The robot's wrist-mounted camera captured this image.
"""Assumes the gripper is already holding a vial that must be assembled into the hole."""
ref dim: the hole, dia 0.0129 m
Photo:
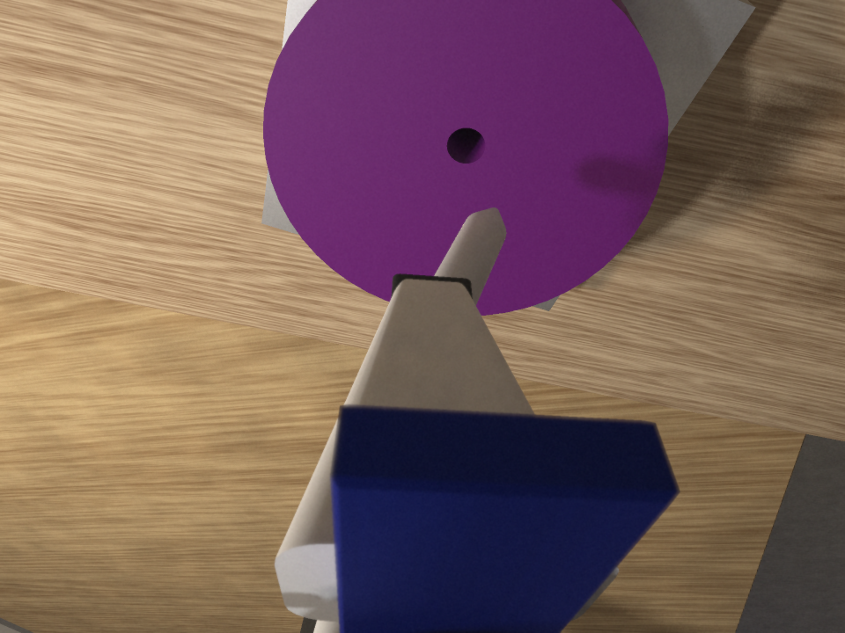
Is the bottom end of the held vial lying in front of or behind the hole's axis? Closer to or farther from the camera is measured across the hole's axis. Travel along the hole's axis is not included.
behind

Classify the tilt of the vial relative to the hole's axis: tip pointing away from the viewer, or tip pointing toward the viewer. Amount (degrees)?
4° away

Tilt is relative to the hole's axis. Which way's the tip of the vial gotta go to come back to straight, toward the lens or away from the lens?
Toward

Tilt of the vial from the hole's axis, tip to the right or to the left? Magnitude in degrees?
13° right

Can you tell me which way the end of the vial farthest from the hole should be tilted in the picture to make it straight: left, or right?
Right

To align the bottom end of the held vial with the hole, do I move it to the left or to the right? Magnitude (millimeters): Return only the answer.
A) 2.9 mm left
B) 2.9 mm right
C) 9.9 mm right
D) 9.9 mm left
D

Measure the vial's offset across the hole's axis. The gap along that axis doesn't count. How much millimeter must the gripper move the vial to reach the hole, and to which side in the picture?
9.9 mm to the left

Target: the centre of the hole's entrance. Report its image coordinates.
(466, 146)

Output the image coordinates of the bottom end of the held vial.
(494, 212)

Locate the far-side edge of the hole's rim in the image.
(465, 163)

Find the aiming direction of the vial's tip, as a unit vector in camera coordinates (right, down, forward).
[0.33, -0.61, 0.72]

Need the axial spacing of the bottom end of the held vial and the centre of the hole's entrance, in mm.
37.2

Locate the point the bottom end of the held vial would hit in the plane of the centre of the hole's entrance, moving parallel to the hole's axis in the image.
(495, 149)
